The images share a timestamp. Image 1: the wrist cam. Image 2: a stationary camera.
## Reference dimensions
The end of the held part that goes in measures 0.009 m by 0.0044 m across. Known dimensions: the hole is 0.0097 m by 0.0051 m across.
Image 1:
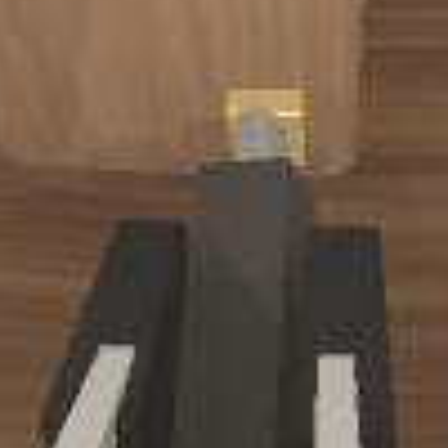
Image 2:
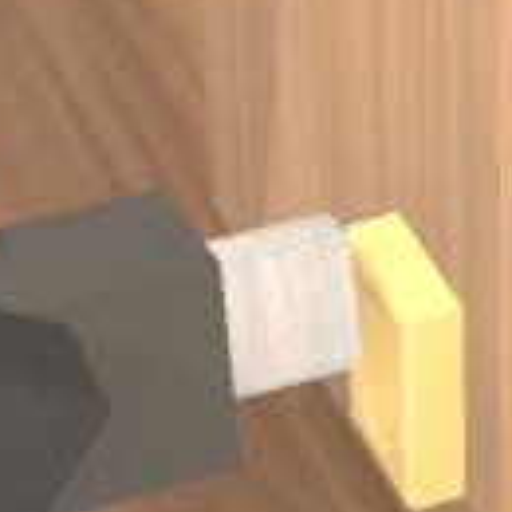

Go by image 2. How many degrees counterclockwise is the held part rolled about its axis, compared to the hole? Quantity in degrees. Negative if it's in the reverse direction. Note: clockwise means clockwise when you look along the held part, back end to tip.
13
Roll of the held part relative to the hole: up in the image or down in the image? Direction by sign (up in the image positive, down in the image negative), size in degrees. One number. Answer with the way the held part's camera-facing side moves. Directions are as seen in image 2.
13
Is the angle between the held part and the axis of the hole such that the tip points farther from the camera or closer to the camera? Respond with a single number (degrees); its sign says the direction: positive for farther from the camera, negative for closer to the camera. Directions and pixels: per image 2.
0
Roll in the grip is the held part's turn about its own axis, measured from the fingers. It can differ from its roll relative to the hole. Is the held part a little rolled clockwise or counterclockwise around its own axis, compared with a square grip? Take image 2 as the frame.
counterclockwise
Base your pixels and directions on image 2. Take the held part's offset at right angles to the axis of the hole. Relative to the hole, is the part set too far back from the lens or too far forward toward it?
Too far forward toward the lens, 4.2 mm.
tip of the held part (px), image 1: (262, 127)
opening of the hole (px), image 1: (266, 141)
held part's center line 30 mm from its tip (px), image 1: (246, 367)
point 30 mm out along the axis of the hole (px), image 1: (256, 372)
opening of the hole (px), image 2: (375, 371)
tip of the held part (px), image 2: (342, 289)
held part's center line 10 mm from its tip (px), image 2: (162, 336)
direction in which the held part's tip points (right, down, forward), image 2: [0.87, -0.20, 0.45]
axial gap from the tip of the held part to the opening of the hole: 0.17 cm
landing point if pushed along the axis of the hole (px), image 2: (371, 280)
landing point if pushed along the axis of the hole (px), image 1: (263, 115)
